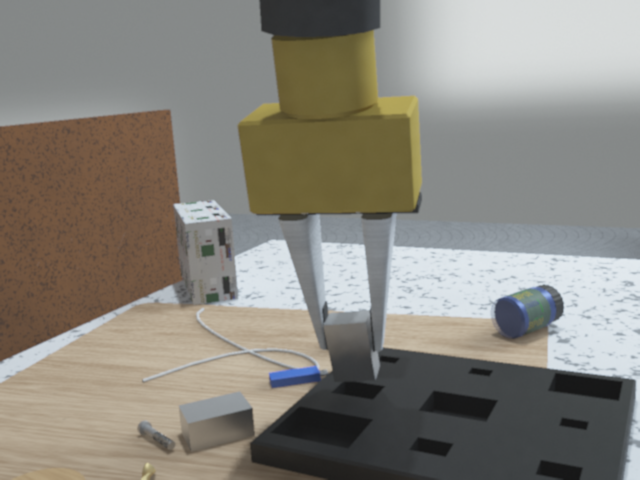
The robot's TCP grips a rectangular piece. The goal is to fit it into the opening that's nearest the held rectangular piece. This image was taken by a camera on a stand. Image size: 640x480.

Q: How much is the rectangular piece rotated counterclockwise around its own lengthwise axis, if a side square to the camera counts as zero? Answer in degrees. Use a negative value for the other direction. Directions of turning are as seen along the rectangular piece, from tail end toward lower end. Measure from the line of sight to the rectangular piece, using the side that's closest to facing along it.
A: -14.9
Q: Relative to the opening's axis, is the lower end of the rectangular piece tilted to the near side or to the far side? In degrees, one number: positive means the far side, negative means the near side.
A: 4.4
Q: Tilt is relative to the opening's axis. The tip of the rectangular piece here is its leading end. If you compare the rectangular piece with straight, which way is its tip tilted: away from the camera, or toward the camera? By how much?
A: Away from the camera, 4.4 degrees
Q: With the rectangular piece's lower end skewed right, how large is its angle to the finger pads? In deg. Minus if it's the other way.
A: 5.5
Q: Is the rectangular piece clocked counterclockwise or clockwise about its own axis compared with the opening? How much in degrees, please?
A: 13.5° counterclockwise
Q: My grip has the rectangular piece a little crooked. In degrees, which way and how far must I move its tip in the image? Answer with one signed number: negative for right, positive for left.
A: 6.5°
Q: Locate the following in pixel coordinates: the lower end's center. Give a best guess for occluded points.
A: x=357, y=373
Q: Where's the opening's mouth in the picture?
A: x=358, y=389
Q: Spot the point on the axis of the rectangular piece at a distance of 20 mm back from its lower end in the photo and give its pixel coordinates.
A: x=352, y=348
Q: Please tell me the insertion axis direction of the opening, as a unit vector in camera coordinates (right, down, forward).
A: [0.06, 0.97, 0.22]
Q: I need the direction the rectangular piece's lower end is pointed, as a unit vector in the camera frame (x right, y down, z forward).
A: [0.18, 0.94, 0.29]
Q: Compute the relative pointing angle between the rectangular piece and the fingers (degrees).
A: 7.0
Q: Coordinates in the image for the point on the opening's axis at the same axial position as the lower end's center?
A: x=357, y=373
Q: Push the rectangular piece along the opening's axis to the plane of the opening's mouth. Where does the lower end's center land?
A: x=358, y=390
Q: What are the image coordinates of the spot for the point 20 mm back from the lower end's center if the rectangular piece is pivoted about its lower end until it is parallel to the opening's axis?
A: x=355, y=346
